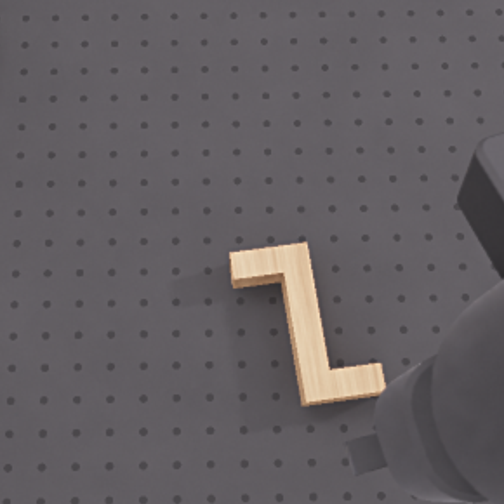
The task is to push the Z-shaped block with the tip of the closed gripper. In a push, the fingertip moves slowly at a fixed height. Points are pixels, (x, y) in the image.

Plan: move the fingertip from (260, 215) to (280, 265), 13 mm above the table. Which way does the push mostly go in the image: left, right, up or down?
down

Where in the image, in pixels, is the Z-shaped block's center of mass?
(304, 324)

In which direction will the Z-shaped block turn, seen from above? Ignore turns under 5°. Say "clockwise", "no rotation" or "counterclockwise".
no rotation
